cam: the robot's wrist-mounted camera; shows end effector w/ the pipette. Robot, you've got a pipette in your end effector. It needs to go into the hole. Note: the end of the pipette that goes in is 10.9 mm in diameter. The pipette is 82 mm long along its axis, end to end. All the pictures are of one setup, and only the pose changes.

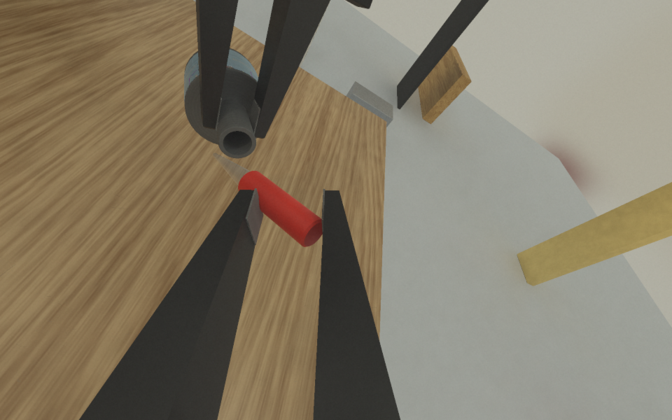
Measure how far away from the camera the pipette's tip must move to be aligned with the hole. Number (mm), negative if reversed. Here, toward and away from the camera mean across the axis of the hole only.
-5.3
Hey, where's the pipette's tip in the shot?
[214, 154]
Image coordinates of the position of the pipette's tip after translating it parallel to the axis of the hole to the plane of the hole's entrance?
[214, 153]
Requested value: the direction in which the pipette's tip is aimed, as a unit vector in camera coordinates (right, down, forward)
[-0.73, -0.52, 0.44]

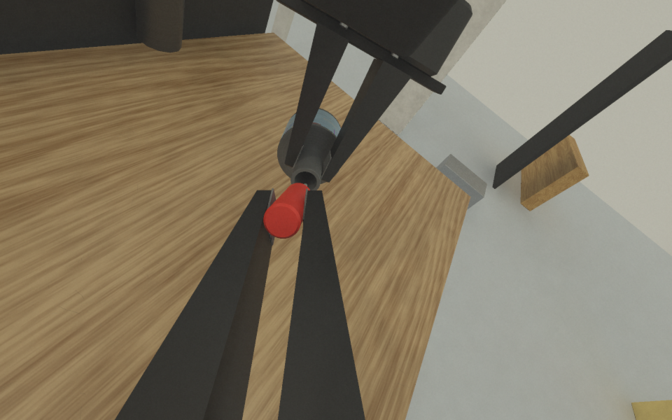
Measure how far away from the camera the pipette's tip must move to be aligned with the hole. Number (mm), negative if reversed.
1.6
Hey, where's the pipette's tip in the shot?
[305, 185]
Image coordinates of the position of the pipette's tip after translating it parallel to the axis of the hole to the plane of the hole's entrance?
[306, 179]
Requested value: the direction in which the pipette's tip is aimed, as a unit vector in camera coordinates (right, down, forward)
[0.01, -0.26, 0.97]

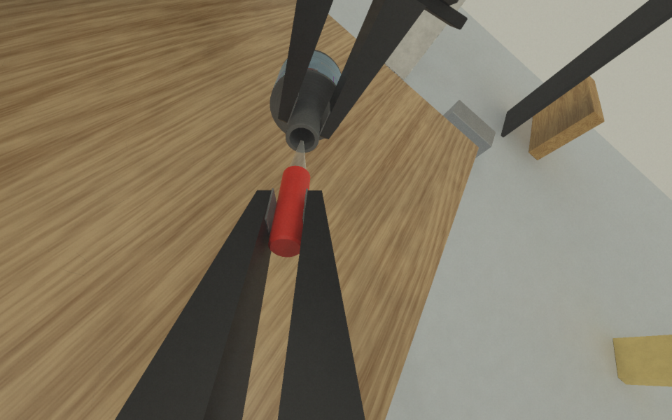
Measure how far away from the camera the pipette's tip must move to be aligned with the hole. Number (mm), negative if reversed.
-0.7
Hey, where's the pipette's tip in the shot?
[301, 141]
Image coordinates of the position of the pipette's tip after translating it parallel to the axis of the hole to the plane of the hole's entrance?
[302, 140]
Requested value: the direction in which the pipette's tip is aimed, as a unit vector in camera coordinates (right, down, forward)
[0.00, -0.71, 0.70]

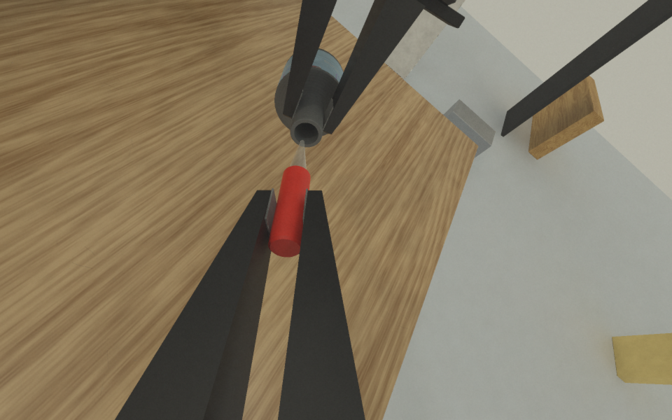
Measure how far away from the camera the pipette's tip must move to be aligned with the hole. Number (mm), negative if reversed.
0.5
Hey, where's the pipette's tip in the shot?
[302, 141]
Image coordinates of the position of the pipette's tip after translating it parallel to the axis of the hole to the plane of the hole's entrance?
[303, 132]
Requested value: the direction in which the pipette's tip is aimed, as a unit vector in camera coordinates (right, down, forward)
[0.00, -0.71, 0.70]

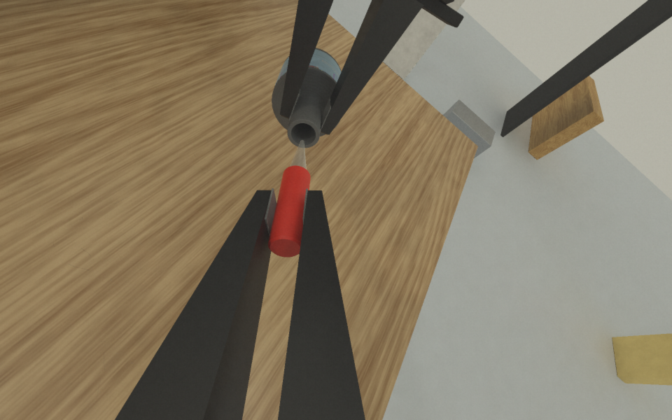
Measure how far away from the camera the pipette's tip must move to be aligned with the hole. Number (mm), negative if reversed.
0.0
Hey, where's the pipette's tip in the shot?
[302, 141]
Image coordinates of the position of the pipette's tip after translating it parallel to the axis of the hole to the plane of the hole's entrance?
[303, 134]
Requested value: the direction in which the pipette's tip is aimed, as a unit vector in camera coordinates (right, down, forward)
[0.00, -0.71, 0.70]

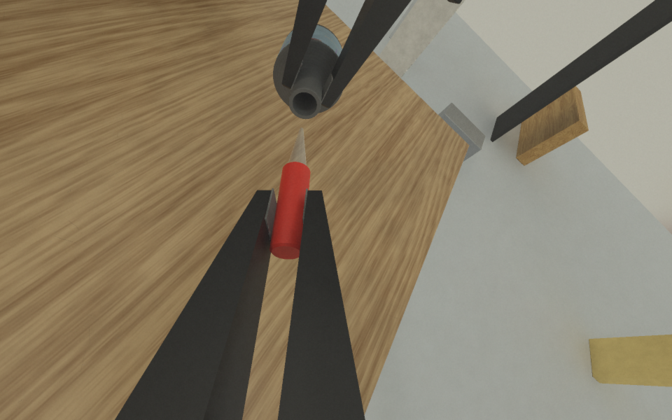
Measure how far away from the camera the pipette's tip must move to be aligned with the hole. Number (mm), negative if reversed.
-4.2
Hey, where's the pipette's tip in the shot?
[301, 129]
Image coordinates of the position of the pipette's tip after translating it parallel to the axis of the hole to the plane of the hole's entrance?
[304, 110]
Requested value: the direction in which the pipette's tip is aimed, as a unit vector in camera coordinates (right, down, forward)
[0.01, -0.81, 0.58]

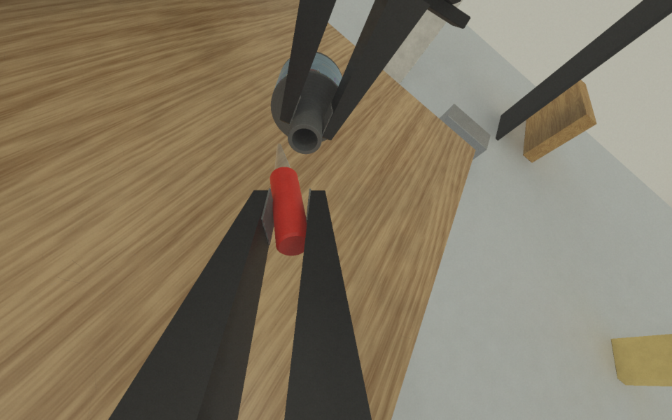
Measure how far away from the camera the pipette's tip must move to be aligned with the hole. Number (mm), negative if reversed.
-7.2
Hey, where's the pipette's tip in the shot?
[279, 145]
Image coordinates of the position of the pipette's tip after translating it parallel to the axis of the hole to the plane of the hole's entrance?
[279, 144]
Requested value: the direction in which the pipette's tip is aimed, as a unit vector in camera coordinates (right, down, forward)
[-0.22, -0.68, 0.70]
